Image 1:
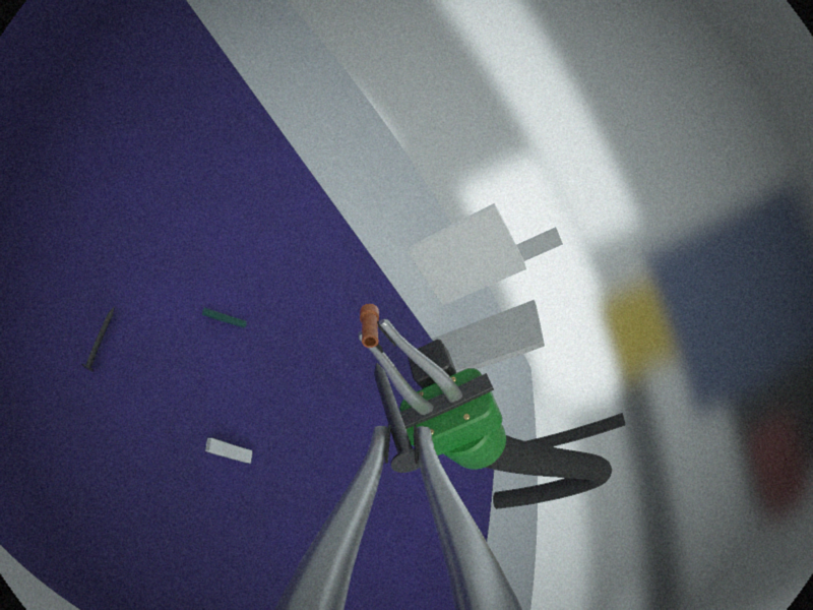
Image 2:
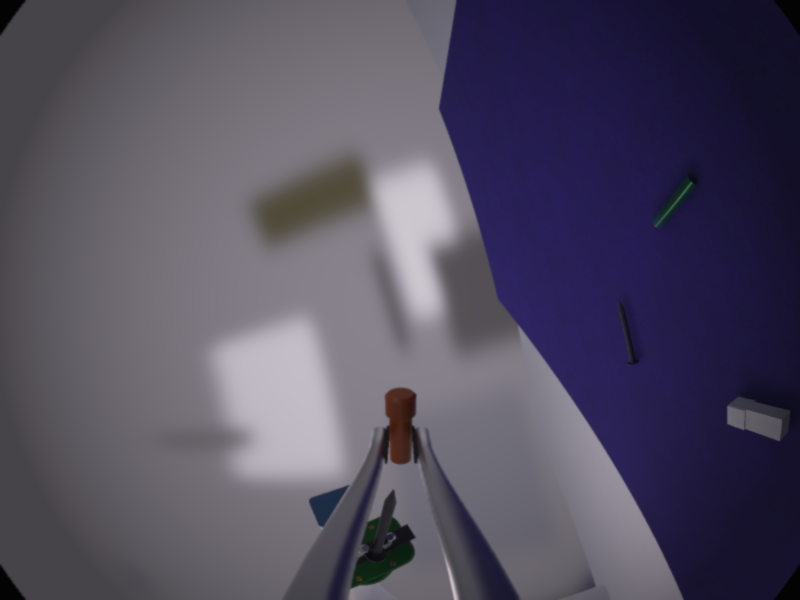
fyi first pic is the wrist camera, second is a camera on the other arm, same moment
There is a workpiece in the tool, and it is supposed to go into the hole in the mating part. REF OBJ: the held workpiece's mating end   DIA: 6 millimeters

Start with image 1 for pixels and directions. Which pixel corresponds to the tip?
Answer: (376, 363)
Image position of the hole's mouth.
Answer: (370, 341)
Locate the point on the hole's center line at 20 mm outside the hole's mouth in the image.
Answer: (370, 365)
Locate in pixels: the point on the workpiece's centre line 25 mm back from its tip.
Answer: (386, 394)
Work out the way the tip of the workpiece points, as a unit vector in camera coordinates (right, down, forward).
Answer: [-0.26, -0.41, 0.88]
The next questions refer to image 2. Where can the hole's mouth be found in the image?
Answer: (400, 458)
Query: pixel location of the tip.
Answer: (393, 489)
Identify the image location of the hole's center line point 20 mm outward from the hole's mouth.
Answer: (400, 489)
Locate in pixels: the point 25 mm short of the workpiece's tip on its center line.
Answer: (385, 519)
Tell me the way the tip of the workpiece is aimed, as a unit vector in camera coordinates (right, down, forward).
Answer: [0.18, -0.97, -0.18]
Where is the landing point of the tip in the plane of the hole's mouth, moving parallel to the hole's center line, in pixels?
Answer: (393, 459)
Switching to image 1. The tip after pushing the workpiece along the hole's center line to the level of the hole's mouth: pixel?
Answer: (375, 340)
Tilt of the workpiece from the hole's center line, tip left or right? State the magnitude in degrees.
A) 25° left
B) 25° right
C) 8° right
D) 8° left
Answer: D
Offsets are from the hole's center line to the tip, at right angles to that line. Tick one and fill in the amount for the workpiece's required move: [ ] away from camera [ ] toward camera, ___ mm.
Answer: Away from camera, 1.1 mm
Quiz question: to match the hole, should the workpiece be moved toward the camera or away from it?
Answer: Away from it
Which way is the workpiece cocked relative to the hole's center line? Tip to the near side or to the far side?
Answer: Far side
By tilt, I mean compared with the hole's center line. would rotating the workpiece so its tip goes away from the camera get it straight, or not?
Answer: no
